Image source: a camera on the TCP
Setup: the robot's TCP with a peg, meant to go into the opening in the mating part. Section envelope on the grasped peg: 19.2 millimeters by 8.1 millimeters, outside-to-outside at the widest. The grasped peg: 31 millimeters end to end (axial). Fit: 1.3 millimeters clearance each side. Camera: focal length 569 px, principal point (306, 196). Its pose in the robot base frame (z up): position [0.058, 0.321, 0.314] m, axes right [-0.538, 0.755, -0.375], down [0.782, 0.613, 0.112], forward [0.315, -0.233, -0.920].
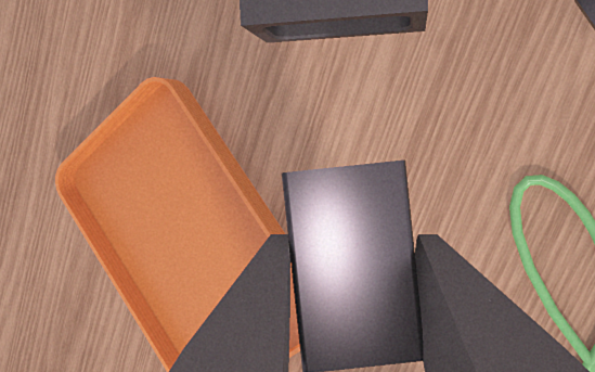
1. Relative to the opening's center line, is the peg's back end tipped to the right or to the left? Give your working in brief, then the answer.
Leading end at (341, 166)
30 mm back along its center line: (361, 352)
If it were straight, that would be at (348, 349)
The difference has a component of 12.6 px to the right
At about 6.17 px/mm, that's 12.6 / 6.17 = 2.0 mm
Its back end leans asin(2.0 / 30) = 4° that way, so its leading end points to the left
=> Right

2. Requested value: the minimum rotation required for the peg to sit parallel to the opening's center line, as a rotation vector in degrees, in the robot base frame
[-1, 2, -5]

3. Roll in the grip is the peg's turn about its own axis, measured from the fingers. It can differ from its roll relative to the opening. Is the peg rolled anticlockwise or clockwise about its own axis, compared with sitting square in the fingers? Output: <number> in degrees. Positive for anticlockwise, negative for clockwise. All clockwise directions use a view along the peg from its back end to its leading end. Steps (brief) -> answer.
Across its leading end, its midline runs from (281, 173) to (402, 160)
Square in the fingers, that would run from (281, 173) to (402, 160)
So it's rolled about 0°
=> 0

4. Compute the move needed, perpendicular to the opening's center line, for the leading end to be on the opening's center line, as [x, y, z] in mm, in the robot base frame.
[-0.2, 0.3, 0.4]

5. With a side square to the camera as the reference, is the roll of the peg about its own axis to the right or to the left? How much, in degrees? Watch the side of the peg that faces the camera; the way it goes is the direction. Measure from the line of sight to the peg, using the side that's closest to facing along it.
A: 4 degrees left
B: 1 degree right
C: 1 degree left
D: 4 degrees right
D

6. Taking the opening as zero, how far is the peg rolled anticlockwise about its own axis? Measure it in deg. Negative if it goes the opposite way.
-11

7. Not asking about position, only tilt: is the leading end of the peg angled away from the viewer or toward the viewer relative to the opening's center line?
Away

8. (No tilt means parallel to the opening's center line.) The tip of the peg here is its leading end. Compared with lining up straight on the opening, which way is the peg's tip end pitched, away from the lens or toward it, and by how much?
Away from the lens, 3°
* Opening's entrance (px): (338, 28)
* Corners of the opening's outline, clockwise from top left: (260, 27), (410, 15), (410, 29), (277, 39)
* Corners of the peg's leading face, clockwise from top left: (280, 172), (406, 159), (397, 161), (282, 173)
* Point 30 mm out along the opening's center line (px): (345, 220)
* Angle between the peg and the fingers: 61 degrees
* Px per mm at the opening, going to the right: 6.5

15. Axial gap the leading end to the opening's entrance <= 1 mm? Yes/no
No
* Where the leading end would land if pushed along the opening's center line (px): (337, 29)
